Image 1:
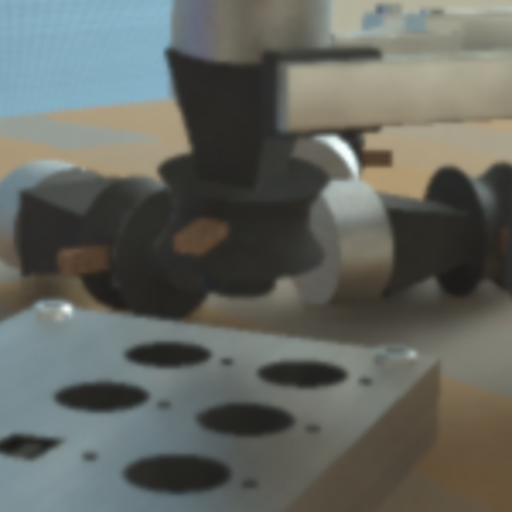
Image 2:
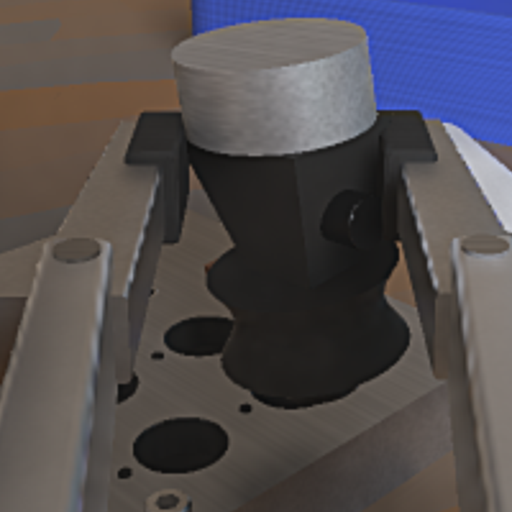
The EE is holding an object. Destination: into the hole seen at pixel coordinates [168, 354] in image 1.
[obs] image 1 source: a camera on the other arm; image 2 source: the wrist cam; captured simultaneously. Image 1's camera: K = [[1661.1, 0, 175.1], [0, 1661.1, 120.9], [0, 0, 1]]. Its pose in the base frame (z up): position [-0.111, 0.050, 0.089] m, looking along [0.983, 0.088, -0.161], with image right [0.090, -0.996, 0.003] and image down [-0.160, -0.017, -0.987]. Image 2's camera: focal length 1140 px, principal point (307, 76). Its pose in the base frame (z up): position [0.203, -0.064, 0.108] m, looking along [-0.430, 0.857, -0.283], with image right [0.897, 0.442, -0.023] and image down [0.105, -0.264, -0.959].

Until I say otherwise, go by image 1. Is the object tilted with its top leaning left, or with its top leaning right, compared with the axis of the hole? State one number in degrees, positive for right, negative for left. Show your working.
Bottom at (237, 284)
30 mm back along its center line: (247, 99)
If it were straight, that would be at (239, 94)
The difference has a component of 8.2 px right
At about 6.57 px/mm, that's 8.2 / 6.57 = 1.2 mm
Its top leans asin(1.2 / 30) = 2° that way, so its bottom points left
Answer: +2
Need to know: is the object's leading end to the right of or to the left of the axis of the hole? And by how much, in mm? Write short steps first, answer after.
Bottom at (237, 284), hole at (168, 354)
Gap along the axis ≈ 8.6 mm
Pushed straight in, it lands at (237, 337)
Its miss has a component of 68.7 px right
Scale that way ≈ 6.48 px/mm
Offset = 68.7 / 6.48 = 10.6 mm
Answer: 10.6 mm right
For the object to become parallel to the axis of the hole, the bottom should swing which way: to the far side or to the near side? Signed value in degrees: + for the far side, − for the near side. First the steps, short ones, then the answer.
If it were straight, the object would be seen about 75° from end-on
It's seen about 69° from end-on
Its top leans 75 - 69 = 6° to the near side, so its bottom points to the far side
Answer: -6
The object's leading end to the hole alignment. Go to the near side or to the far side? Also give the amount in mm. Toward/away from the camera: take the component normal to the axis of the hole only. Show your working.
Image 1: bottom at (237, 284), hole at (168, 354)
Image 2: bottom at (321, 381), hole at (293, 384)
Let g be the gap along the axis, d the offset away from image 1's camera, and s the offset to the right in image 1
s ≈ 10.6 mm
In image 1 it looks 10.8 mm out along the axis: 0.95 g + 0.3 d - 0.01 s = 10.8
In image 2 it looks 4.0 mm across the axis (right is positive): 0.92 d - 0.4 s = 4.0
Solving: g = 8.7 mm, d = 9.0 mm
Answer: 9.0 mm to the near side
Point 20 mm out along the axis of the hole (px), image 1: (168, 225)
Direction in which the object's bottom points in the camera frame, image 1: [-0.04, 0.96, 0.27]
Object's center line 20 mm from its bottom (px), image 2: (300, 252)
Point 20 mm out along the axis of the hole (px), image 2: (289, 266)
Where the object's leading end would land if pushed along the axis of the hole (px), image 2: (322, 433)
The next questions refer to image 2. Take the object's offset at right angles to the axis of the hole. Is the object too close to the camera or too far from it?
Too close
